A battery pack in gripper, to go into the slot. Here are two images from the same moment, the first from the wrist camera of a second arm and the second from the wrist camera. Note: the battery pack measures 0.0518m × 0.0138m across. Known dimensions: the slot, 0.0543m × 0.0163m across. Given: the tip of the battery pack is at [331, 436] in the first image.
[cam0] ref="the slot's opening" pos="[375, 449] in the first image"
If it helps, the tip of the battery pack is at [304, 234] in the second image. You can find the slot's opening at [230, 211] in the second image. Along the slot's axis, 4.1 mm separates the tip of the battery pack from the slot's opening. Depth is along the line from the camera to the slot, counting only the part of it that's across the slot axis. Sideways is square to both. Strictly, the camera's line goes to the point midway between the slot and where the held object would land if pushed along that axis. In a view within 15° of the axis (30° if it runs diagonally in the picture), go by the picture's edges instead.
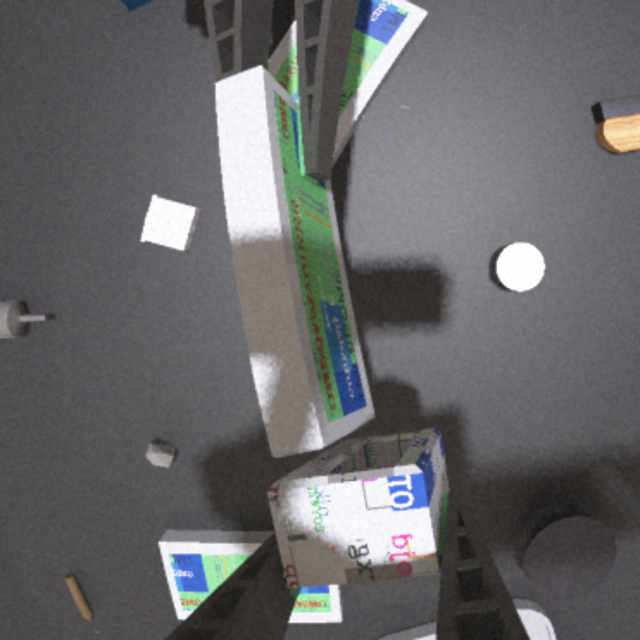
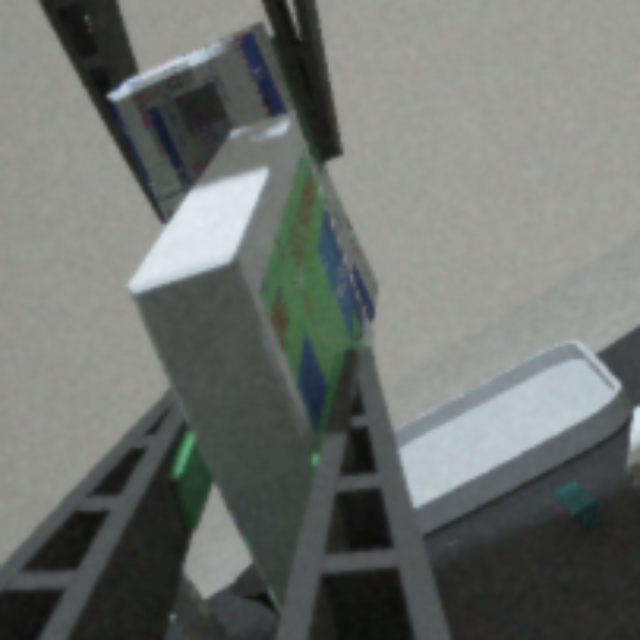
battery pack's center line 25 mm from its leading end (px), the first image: [311, 348]
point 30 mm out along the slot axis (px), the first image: [359, 334]
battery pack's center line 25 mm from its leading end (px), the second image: [296, 271]
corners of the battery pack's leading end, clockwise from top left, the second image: [237, 133], [292, 114], [369, 330], [316, 347]
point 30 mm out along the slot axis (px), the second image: [200, 259]
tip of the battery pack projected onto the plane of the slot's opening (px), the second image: [306, 228]
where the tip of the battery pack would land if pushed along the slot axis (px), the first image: [333, 450]
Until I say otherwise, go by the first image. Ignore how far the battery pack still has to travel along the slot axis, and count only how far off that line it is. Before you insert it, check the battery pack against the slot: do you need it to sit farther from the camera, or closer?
Closer
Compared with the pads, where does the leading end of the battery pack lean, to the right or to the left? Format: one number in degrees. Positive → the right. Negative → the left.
4
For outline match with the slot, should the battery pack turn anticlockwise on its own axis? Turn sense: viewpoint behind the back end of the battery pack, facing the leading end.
yes
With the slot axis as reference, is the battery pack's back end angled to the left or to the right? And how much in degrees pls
5° left
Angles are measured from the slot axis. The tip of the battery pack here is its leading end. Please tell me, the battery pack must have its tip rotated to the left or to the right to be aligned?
To the left.
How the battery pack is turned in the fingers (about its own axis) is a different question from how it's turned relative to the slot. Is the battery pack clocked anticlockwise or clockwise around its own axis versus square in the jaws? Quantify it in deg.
10° anticlockwise
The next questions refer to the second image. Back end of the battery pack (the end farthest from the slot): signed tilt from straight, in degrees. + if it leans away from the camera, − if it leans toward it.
-4°
